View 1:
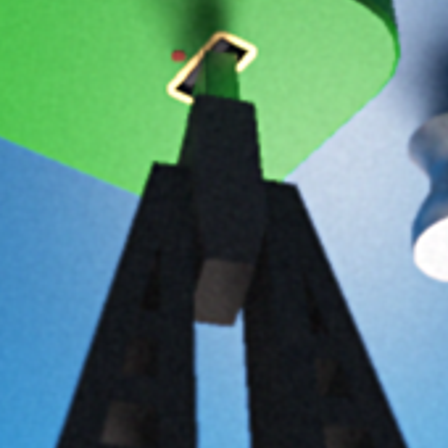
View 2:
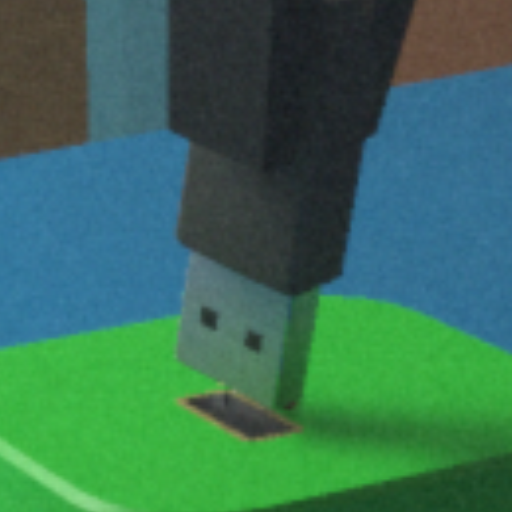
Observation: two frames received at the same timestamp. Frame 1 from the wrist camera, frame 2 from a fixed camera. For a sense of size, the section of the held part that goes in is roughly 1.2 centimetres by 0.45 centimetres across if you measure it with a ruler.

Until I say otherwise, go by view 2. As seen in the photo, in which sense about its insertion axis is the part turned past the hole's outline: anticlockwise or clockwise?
anticlockwise
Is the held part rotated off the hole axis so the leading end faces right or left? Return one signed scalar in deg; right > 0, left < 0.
-10
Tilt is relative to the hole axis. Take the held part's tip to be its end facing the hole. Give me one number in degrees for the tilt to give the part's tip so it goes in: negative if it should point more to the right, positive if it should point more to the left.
-10°
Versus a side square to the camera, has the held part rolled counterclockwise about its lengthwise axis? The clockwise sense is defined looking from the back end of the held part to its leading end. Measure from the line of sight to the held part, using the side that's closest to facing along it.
no
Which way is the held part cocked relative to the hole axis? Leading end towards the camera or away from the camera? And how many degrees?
away, 8°
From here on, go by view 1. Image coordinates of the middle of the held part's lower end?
[210, 88]
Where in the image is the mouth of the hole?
[211, 70]
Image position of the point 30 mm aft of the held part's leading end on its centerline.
[217, 237]
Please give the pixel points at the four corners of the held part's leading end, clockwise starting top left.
[203, 48], [237, 54], [217, 127], [185, 121]
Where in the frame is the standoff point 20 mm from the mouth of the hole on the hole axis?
[207, 184]
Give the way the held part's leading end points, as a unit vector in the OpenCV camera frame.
[-0.03, -0.56, 0.83]
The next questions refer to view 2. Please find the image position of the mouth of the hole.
[238, 415]
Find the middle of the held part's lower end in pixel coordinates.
[237, 379]
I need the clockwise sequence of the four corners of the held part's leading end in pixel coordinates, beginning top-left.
[172, 359], [203, 347], [303, 399], [273, 412]
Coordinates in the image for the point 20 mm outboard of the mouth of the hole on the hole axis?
[234, 203]
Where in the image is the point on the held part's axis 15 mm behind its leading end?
[261, 230]
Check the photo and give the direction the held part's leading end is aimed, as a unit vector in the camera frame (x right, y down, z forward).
[-0.13, 0.95, 0.29]
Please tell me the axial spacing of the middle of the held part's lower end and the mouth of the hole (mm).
3.4 mm
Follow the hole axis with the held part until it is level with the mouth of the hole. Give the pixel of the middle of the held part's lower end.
[238, 415]
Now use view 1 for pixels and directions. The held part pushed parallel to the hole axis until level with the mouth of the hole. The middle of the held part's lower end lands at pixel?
[211, 70]
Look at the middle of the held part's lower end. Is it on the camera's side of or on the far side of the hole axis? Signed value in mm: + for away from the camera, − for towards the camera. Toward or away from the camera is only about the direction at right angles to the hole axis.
0.0
